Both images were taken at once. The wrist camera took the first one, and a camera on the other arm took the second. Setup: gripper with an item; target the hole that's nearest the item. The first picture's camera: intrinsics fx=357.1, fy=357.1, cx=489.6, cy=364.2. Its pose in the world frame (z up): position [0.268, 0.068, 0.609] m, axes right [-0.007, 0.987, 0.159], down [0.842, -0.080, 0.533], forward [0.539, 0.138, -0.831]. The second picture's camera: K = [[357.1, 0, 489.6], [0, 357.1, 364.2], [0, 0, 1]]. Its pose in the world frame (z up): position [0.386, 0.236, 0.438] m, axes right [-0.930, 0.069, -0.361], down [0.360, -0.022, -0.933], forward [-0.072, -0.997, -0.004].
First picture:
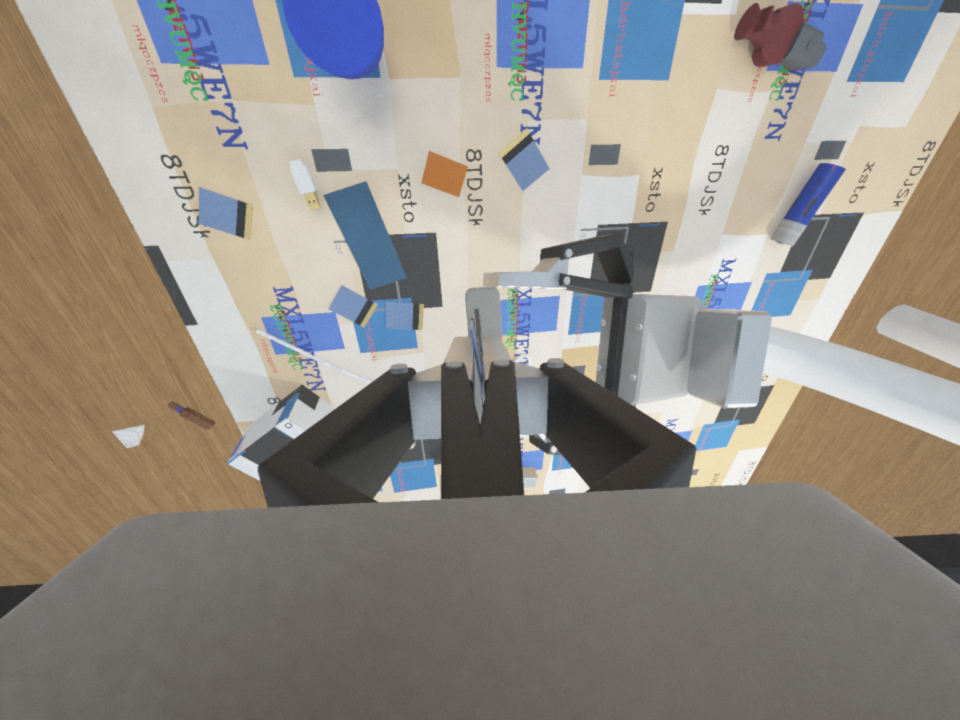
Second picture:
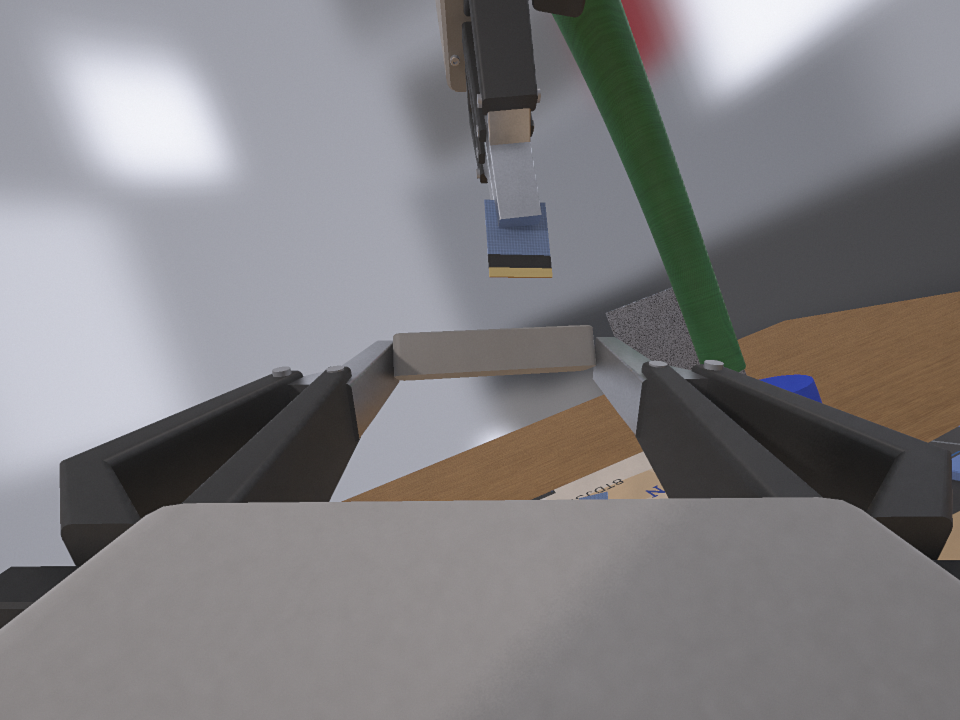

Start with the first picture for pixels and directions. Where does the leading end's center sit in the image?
[477, 346]

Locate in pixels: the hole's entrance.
[478, 336]

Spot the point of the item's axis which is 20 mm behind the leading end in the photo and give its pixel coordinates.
[477, 357]

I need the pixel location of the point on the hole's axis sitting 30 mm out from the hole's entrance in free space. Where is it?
[478, 348]

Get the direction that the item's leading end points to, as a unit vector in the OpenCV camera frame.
[-0.03, -0.26, 0.97]

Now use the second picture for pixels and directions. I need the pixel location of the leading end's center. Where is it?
[521, 277]

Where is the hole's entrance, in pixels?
[526, 334]

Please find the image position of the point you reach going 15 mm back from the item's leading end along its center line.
[518, 244]

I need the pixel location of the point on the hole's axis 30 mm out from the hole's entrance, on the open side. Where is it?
[521, 266]

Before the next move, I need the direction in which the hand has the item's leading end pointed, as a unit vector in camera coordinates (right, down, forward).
[0.07, 0.99, -0.14]

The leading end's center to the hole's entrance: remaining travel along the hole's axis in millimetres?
25.1 mm

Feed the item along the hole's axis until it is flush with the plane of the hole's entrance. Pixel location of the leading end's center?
[526, 334]

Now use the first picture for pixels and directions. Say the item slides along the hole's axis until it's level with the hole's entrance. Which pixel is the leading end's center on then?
[478, 336]

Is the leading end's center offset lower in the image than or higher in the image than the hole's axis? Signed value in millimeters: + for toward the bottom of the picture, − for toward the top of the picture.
0.3

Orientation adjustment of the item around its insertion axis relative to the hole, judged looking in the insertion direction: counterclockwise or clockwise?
clockwise

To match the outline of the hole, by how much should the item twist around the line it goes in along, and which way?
Clockwise, 6°.

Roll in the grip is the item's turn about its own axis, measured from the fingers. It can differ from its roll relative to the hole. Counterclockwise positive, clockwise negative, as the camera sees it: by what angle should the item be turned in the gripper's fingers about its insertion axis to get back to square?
-8°
